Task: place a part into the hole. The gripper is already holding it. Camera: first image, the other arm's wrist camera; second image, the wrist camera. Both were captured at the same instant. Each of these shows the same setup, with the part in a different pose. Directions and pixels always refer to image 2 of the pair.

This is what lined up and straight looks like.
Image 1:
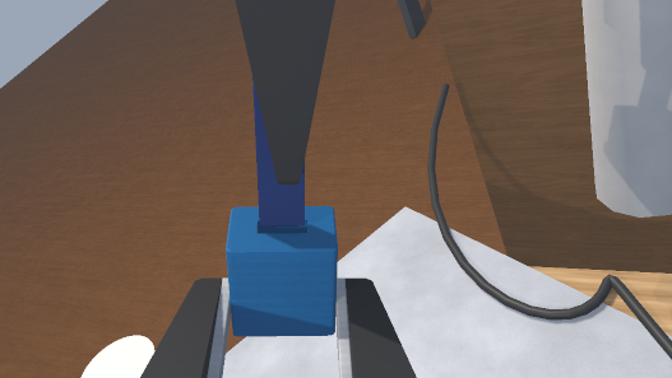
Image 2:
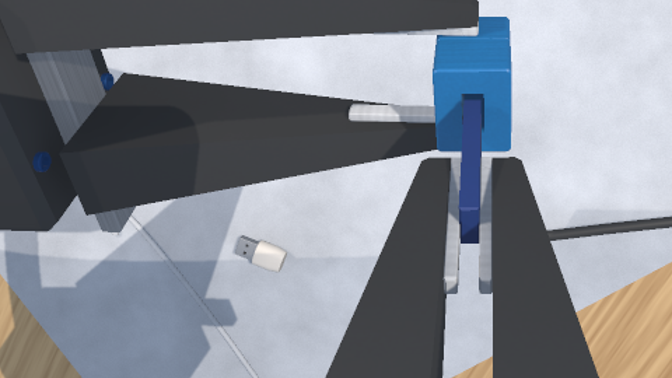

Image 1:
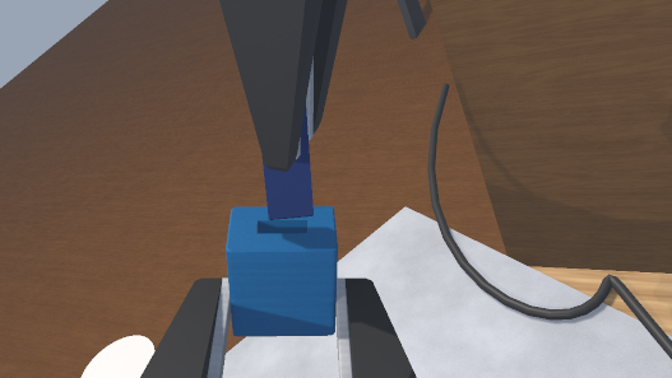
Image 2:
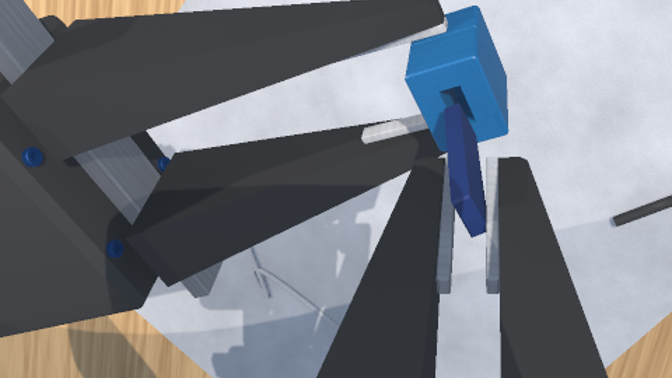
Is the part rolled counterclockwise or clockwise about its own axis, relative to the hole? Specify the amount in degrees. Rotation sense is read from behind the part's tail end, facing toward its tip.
3 deg counterclockwise
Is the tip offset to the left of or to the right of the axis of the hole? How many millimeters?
1 mm right
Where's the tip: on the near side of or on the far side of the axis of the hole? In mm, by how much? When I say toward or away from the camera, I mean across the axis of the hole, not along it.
2 mm to the far side
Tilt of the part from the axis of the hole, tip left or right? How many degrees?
5 deg left
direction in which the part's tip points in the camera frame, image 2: [-0.08, -0.50, 0.86]

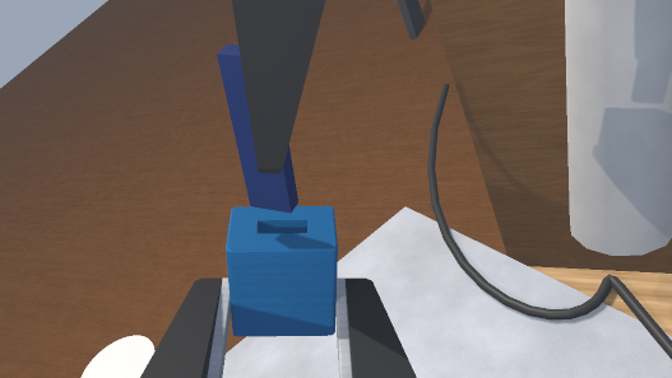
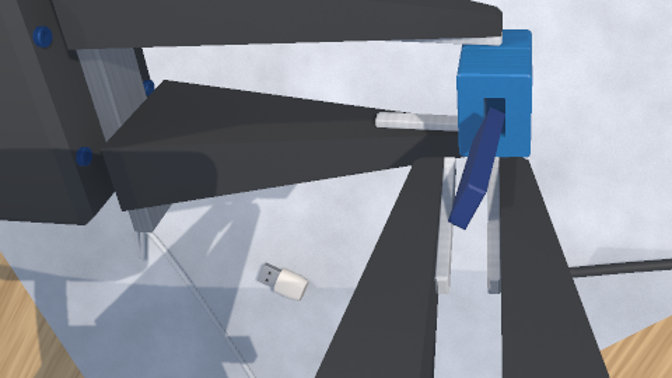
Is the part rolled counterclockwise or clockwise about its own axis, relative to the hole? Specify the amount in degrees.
25 deg clockwise
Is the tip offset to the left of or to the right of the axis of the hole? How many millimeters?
1 mm left
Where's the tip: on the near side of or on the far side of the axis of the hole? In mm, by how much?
1 mm to the near side
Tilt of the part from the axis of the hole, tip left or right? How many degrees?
5 deg right
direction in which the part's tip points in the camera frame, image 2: [0.13, -0.41, 0.90]

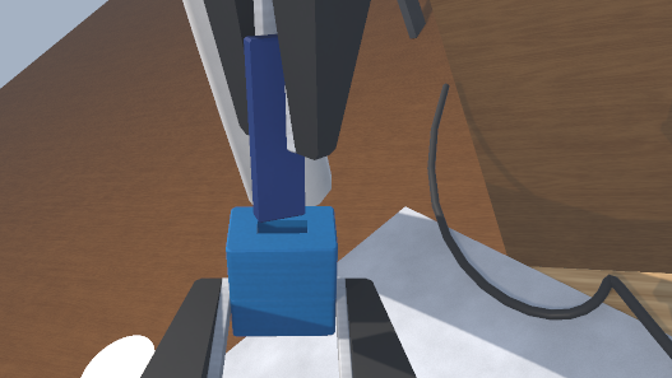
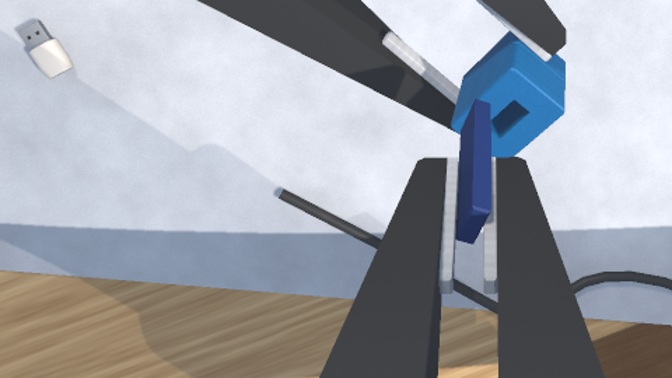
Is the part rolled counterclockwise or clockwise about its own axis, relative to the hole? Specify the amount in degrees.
20 deg counterclockwise
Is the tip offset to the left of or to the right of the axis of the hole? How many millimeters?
7 mm left
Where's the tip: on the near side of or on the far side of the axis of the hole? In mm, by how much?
5 mm to the near side
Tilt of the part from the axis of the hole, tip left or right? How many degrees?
6 deg left
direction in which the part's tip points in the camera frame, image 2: [0.01, -0.58, 0.81]

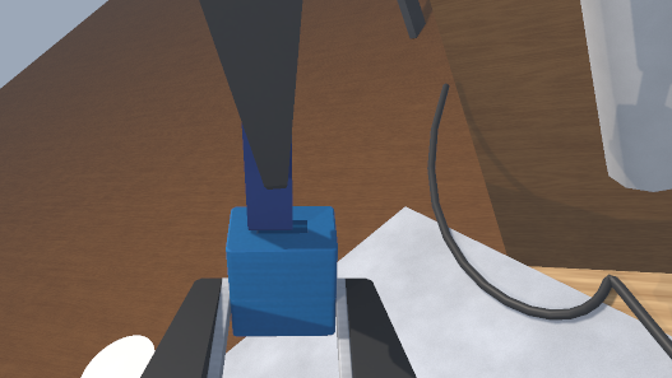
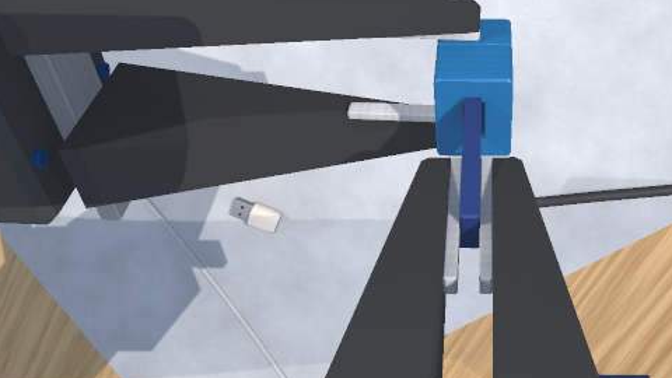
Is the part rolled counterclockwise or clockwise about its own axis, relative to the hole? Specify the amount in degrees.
0 deg
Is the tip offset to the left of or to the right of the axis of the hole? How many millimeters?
0 mm
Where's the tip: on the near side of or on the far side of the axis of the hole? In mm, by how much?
2 mm to the near side
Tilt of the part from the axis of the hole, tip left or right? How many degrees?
0 deg
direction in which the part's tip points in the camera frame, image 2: [0.01, -0.65, 0.76]
